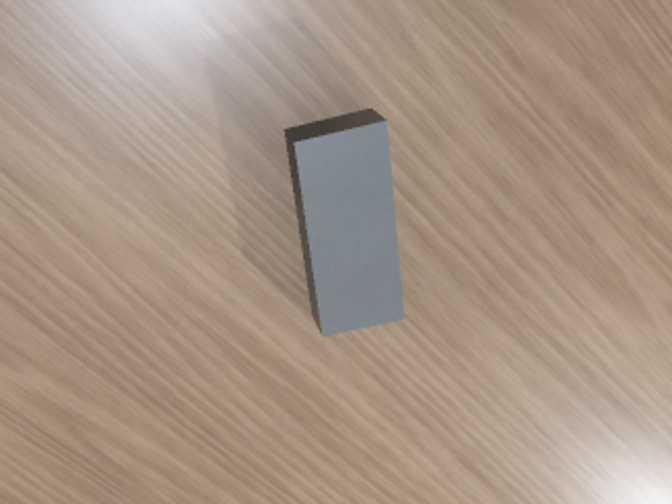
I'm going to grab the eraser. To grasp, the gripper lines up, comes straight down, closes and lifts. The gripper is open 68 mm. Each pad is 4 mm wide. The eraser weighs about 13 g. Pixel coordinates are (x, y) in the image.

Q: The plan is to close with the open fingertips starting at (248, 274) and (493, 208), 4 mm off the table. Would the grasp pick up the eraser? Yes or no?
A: Yes
